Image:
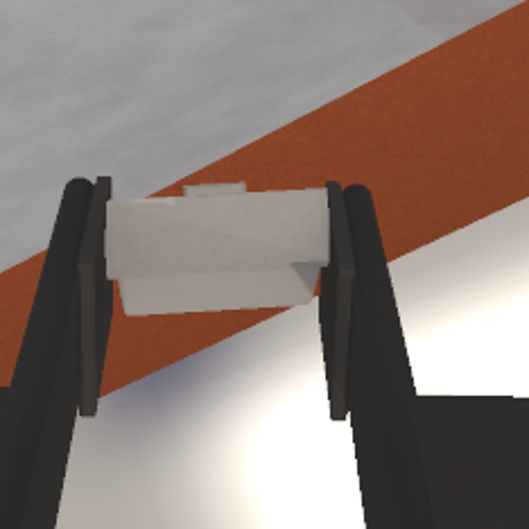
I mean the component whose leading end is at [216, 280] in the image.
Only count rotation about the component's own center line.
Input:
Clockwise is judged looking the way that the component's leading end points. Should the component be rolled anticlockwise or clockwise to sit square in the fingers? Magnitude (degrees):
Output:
5° clockwise
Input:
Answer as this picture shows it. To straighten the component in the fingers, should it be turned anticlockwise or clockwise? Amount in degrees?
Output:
5° clockwise
